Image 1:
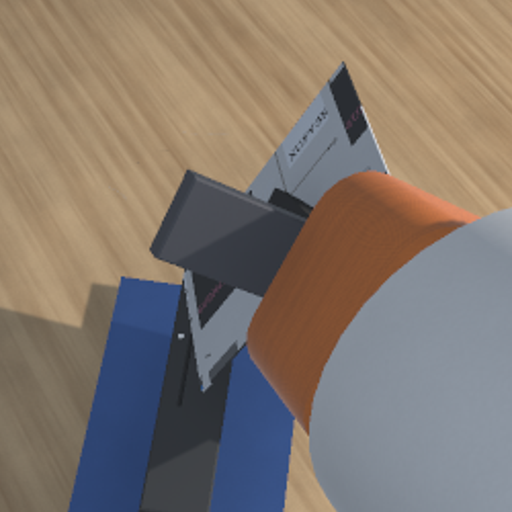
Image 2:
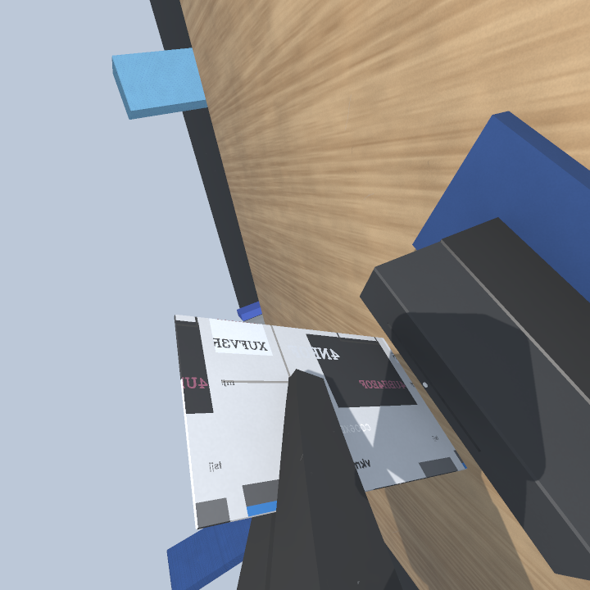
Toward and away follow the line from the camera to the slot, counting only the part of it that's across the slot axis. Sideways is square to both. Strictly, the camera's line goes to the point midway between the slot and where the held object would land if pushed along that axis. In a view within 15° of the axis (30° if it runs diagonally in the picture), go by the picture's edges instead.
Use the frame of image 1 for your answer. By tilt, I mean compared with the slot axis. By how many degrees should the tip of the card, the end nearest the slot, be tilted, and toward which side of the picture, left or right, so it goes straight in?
26° to the right
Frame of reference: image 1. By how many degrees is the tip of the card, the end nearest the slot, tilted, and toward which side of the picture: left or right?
26° to the left
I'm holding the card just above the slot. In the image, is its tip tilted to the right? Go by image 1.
No
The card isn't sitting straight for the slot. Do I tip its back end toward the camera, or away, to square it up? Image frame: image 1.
Toward
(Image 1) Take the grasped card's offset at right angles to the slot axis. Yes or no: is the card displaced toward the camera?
Yes
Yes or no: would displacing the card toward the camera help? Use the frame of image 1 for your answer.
No
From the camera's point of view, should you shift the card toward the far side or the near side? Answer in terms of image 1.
The far side
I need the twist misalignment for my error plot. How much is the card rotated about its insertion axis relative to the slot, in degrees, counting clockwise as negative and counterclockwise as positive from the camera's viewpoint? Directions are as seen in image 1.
12°
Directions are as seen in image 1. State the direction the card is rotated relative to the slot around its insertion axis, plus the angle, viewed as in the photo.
counterclockwise, 12°
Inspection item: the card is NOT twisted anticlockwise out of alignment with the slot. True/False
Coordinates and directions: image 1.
False
